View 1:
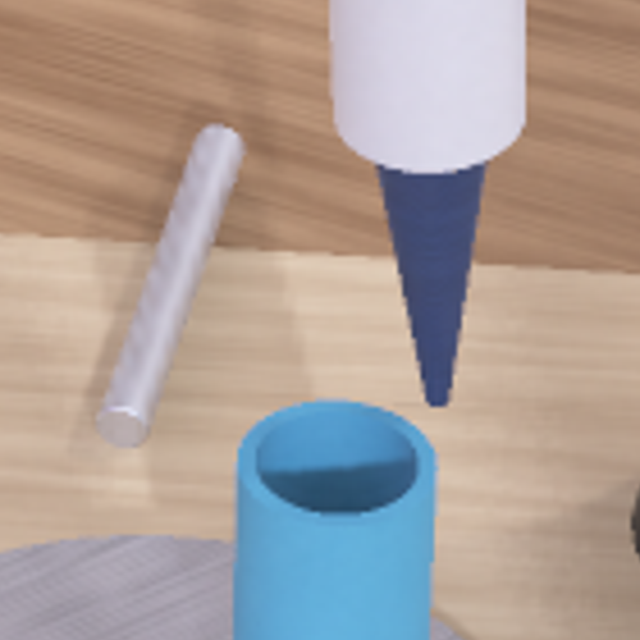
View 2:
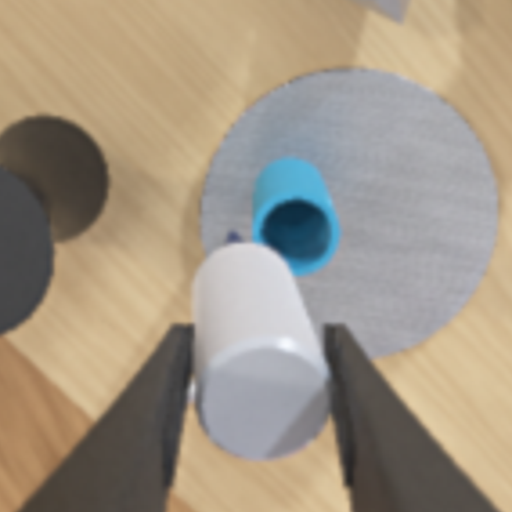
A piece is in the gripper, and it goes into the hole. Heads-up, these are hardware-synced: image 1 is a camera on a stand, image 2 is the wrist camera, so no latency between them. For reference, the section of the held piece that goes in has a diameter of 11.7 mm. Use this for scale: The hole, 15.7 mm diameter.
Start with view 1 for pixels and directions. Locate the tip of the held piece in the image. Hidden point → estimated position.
(437, 399)

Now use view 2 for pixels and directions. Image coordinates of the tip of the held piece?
(232, 235)

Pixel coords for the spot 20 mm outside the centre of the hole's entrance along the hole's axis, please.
(300, 261)

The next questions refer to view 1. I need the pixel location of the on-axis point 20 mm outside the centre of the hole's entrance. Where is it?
(342, 300)

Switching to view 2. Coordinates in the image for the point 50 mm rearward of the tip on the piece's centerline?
(249, 320)

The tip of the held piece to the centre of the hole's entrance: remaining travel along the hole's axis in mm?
0 mm

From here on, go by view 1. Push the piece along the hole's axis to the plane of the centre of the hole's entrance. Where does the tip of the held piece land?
(437, 401)

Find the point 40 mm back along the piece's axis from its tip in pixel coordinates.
(428, 83)

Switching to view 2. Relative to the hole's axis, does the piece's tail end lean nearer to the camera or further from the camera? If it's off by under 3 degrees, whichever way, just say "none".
none

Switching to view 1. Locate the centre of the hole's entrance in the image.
(336, 462)

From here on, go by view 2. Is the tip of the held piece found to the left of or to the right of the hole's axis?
Left

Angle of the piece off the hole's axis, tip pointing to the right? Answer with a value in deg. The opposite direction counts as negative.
-5

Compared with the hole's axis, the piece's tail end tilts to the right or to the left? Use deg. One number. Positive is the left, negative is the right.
-5

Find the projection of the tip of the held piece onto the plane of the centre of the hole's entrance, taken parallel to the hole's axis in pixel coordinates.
(232, 235)

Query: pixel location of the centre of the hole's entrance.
(296, 233)

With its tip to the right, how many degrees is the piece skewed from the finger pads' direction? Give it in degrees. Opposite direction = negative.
-5

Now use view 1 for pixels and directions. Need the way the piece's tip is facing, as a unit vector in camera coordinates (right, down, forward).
[0.15, 0.76, 0.63]
